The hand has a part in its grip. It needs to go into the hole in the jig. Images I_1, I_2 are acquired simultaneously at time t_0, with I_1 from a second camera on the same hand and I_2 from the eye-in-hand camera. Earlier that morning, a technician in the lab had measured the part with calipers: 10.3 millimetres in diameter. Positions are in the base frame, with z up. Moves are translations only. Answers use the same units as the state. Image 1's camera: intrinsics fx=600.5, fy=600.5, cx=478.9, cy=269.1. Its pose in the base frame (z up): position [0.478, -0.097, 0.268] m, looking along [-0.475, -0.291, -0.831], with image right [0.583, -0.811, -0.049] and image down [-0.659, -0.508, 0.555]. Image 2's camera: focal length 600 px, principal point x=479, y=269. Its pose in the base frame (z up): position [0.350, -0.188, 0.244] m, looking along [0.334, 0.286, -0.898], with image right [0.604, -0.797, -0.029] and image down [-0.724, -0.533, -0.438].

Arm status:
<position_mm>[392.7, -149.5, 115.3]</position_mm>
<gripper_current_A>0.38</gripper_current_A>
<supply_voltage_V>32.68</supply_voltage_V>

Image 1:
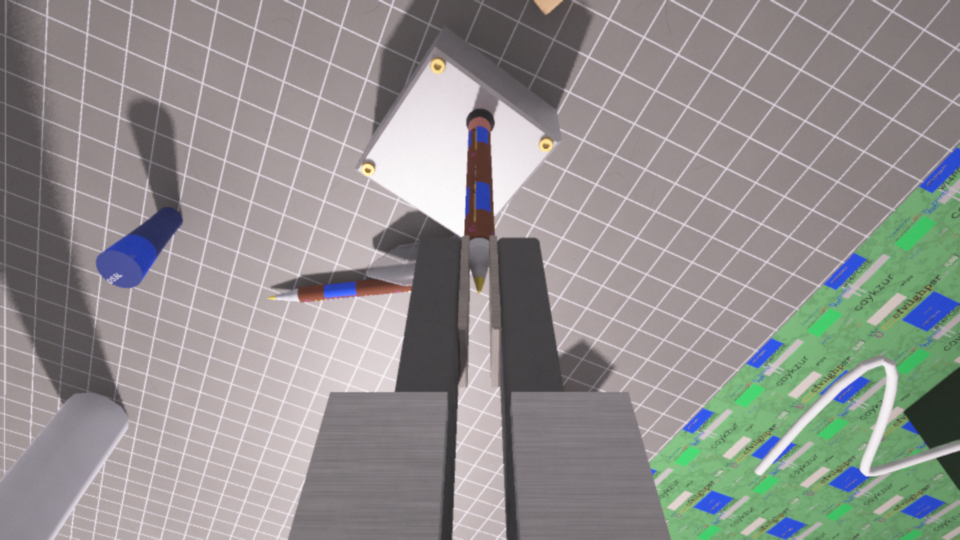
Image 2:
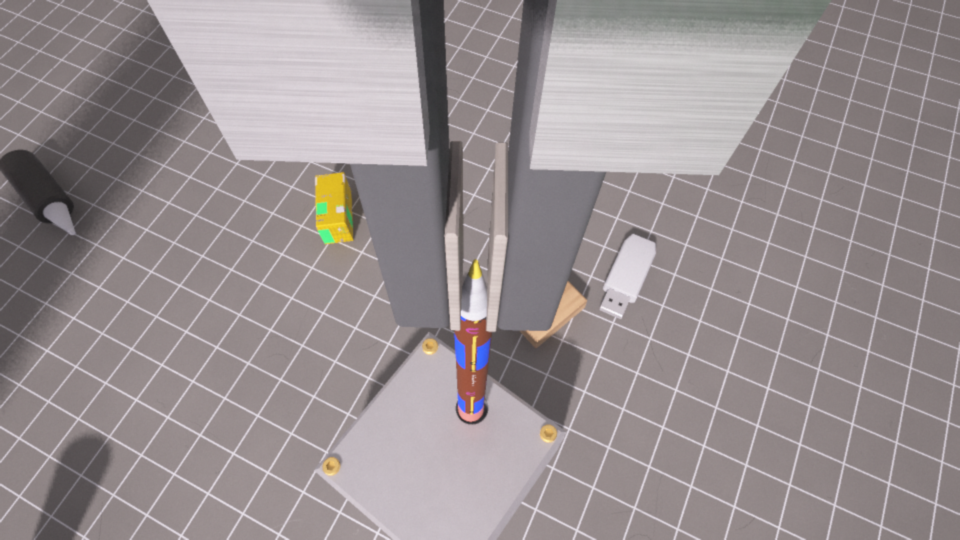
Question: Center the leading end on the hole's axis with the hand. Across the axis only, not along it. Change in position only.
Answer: [1.1, 0.4, 0.0]
